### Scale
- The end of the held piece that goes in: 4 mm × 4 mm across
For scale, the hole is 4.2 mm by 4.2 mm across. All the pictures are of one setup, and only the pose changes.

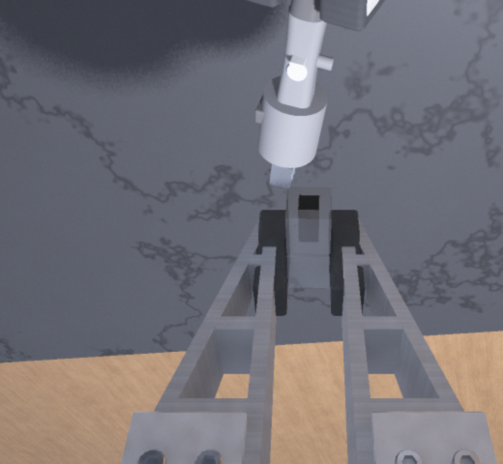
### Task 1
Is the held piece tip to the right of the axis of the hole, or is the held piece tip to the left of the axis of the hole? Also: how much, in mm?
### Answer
left, 5 mm

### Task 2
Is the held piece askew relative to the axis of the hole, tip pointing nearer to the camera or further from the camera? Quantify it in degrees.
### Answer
further, 3°

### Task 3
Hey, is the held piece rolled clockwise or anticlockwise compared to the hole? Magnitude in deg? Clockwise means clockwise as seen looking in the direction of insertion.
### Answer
clockwise, 10°

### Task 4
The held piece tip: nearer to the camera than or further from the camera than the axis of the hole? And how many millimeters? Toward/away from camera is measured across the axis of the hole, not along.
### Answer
further, 1 mm

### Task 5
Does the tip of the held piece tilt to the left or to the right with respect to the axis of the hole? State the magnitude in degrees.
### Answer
left, 9°
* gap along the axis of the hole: 5 mm

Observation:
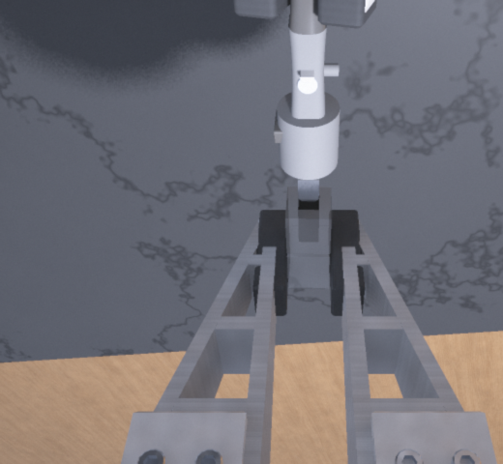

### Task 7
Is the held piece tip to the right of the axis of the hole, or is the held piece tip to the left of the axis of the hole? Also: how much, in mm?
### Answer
0 mm

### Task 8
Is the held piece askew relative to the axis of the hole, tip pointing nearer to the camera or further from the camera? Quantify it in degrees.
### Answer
0°

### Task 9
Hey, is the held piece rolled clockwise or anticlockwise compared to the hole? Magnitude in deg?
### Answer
0°

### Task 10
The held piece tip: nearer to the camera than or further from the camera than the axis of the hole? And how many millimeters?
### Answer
0 mm

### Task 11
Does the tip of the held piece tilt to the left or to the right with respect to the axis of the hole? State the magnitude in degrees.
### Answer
0°
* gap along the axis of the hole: 2 mm

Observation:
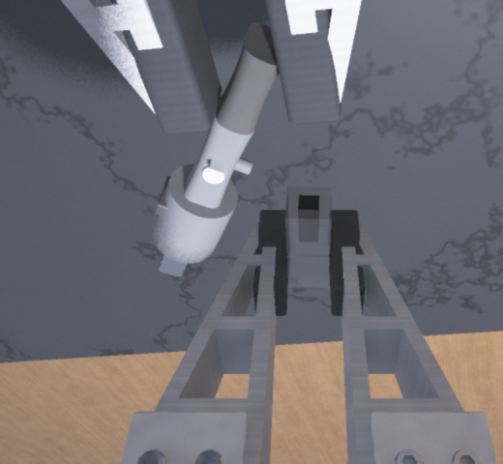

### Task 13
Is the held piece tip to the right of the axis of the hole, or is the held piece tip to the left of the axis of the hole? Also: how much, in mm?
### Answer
left, 28 mm

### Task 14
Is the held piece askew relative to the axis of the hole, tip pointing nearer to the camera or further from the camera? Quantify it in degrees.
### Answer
further, 5°

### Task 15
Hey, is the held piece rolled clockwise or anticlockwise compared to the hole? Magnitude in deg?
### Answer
clockwise, 1°

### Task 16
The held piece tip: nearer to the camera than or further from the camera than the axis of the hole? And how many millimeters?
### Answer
nearer, 13 mm

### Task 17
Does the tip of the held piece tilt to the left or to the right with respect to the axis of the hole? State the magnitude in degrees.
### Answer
left, 24°
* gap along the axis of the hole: 1 mm

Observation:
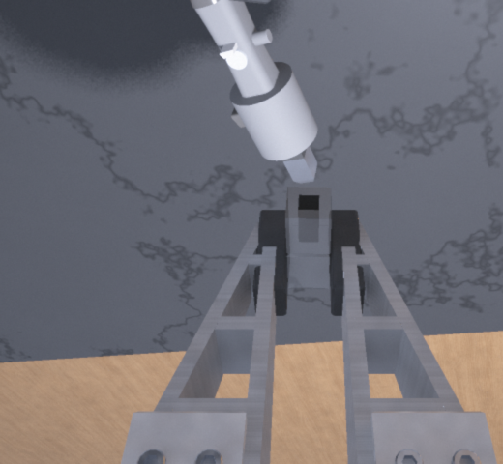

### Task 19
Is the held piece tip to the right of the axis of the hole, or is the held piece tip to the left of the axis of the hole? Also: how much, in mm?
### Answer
0 mm

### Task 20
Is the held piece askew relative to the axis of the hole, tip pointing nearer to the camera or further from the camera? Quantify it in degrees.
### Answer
nearer, 1°

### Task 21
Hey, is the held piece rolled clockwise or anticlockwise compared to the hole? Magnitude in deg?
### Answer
clockwise, 9°

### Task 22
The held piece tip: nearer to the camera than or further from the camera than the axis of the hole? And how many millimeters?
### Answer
nearer, 3 mm

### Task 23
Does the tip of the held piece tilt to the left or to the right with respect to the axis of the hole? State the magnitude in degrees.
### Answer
right, 21°
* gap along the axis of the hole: 10 mm

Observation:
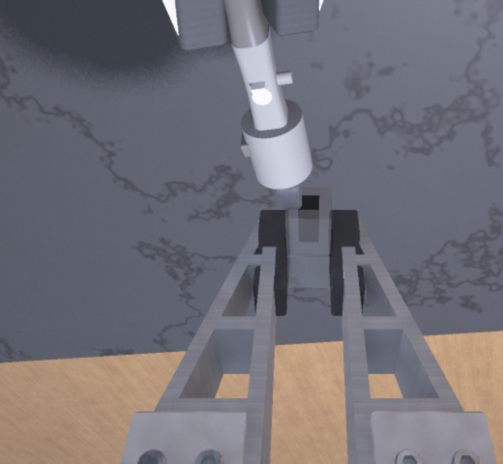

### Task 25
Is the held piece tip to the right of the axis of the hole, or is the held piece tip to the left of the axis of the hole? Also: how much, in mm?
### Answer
left, 3 mm

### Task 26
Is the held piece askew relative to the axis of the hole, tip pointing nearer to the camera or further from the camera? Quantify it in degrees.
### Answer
nearer, 1°

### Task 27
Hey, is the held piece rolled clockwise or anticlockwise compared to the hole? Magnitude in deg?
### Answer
anticlockwise, 2°

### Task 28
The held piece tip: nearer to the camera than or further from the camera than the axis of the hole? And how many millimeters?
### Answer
nearer, 1 mm

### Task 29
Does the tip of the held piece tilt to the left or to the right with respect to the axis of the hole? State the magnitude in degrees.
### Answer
right, 9°
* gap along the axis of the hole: 0 mm

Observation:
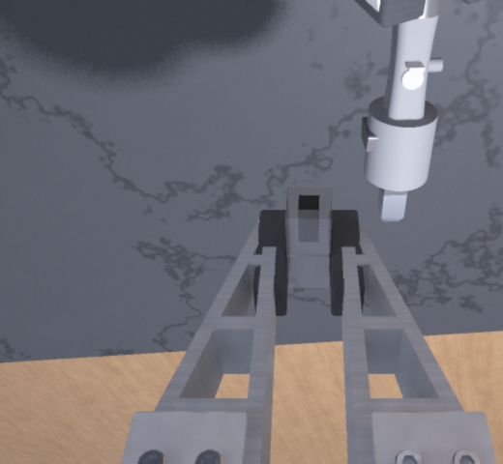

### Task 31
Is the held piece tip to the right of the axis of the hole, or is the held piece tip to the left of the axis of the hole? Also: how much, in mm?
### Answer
right, 16 mm

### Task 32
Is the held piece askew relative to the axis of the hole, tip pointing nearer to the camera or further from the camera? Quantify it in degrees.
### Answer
nearer, 8°

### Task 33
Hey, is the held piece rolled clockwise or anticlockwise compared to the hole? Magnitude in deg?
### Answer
anticlockwise, 6°

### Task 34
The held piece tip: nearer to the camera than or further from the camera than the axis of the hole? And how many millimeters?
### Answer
nearer, 9 mm
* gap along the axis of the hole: 6 mm

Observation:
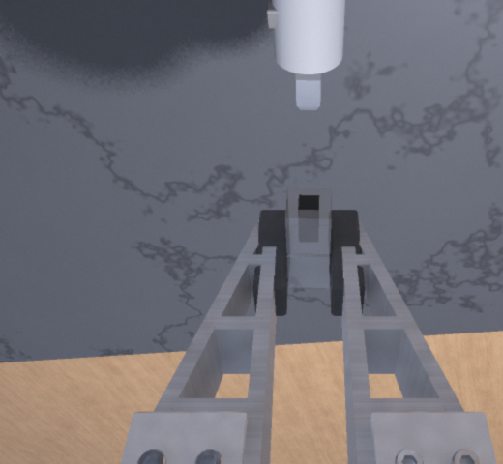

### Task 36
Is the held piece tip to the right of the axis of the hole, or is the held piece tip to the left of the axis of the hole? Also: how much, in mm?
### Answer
0 mm

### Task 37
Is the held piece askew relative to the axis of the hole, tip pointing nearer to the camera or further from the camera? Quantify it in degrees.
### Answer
0°

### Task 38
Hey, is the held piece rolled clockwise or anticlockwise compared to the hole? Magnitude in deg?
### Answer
0°

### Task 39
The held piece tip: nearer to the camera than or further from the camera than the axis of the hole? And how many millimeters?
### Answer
0 mm

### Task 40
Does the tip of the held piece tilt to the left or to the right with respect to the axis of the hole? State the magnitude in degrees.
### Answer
0°
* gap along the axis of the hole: 23 mm
